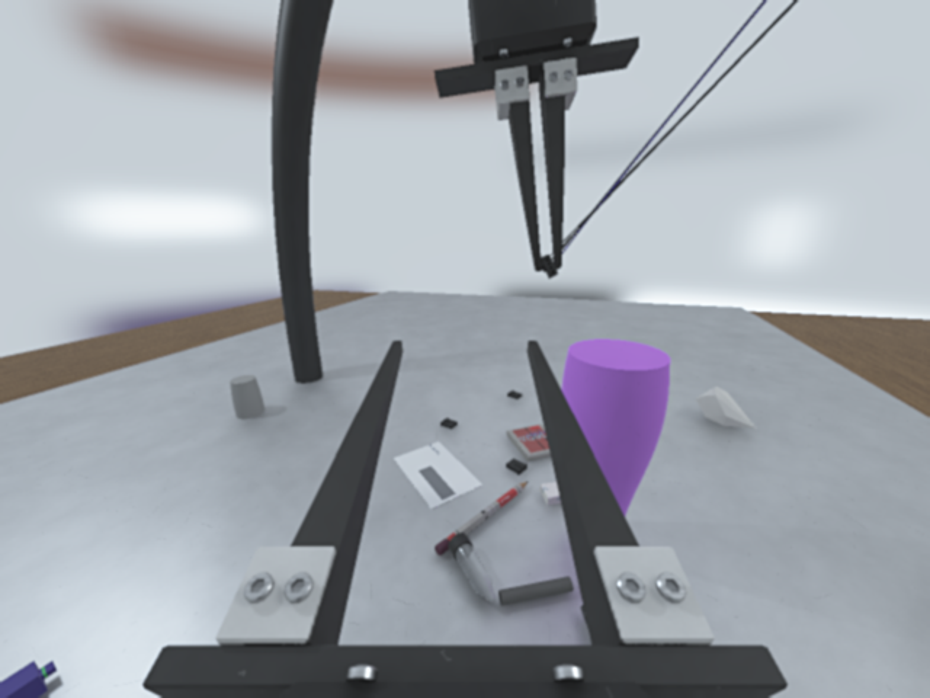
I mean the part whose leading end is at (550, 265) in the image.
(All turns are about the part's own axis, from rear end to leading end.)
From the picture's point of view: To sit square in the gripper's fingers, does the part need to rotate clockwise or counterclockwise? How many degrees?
clockwise, 21°
